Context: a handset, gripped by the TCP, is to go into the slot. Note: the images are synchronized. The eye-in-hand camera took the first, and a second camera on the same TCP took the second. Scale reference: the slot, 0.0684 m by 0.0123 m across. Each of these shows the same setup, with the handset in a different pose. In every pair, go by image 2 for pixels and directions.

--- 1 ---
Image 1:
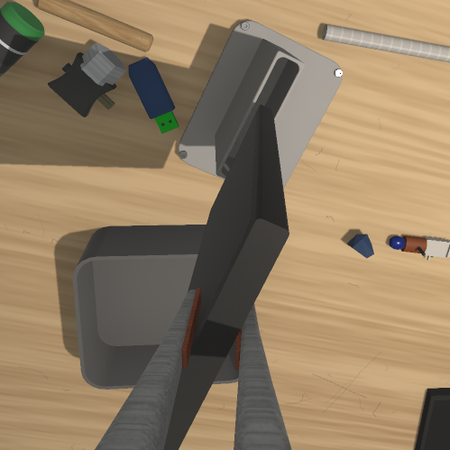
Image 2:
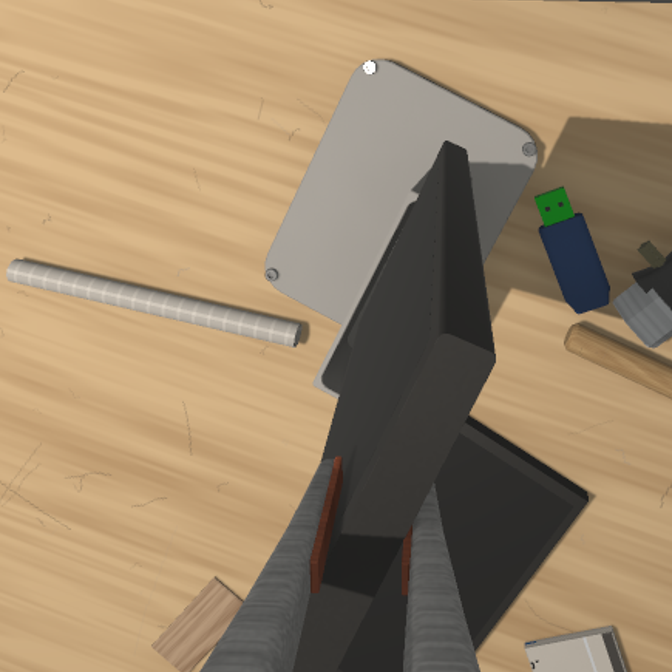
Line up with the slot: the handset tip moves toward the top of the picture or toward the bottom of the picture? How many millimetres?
21 mm down
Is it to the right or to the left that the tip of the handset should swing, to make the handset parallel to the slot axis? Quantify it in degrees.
6 degrees right
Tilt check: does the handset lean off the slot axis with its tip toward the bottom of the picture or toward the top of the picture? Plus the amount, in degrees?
3 degrees up
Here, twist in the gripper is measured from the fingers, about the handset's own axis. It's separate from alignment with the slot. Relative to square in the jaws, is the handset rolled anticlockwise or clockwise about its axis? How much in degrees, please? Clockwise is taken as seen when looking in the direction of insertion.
24 degrees clockwise
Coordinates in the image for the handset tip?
(411, 240)
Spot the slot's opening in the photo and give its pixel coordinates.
(381, 302)
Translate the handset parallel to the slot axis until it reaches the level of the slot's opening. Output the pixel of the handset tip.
(413, 237)

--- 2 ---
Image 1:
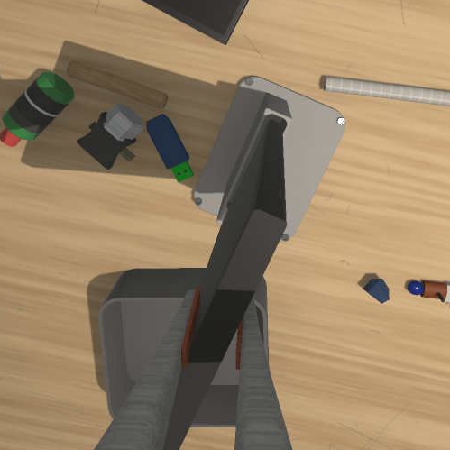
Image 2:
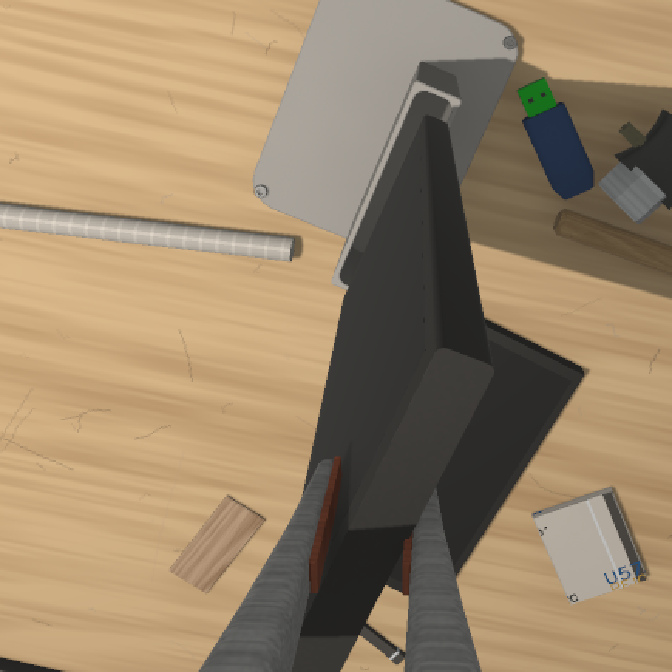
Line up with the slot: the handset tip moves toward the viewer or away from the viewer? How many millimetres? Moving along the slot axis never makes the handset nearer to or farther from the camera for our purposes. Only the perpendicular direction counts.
2 mm toward
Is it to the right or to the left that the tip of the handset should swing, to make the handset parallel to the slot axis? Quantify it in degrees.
2 degrees right
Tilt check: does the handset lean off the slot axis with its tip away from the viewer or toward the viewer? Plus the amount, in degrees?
2 degrees toward
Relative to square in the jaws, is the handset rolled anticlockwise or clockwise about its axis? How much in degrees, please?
24 degrees clockwise
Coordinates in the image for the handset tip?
(394, 215)
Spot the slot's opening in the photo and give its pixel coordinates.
(394, 194)
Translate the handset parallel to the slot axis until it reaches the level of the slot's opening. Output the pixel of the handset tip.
(396, 201)
